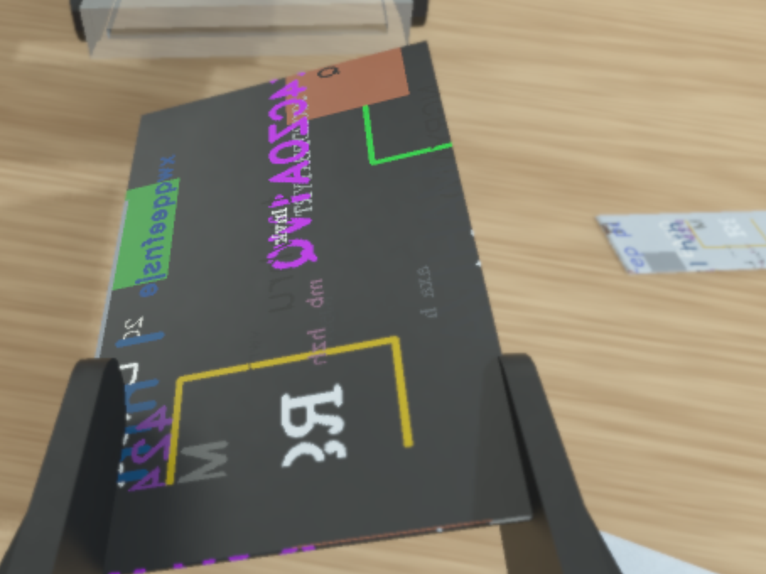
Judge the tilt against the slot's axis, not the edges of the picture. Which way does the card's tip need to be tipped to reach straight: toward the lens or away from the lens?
Away from the lens, by 3°.

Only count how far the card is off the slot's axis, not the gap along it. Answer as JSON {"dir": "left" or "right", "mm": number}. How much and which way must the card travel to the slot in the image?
{"dir": "left", "mm": 6.5}

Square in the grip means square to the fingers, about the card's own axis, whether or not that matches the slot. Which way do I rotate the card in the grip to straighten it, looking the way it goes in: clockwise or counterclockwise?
clockwise

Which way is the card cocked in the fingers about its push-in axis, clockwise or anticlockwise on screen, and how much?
anticlockwise, 16°

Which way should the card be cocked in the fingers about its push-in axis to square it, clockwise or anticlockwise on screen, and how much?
clockwise, 16°

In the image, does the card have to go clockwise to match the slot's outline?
Yes.
